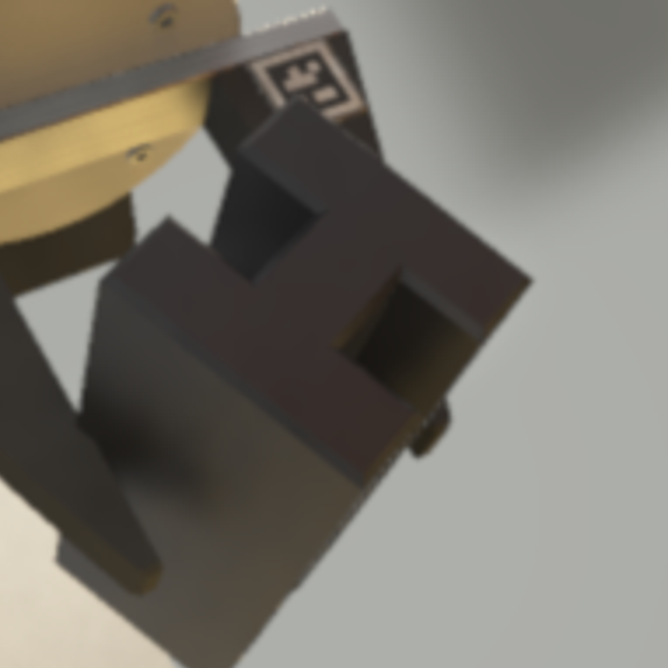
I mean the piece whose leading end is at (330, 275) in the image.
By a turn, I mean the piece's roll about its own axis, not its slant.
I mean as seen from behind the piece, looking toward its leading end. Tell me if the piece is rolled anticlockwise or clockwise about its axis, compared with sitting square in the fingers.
clockwise

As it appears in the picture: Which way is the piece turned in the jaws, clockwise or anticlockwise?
anticlockwise

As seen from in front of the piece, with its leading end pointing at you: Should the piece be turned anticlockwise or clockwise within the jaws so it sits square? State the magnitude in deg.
clockwise, 22°
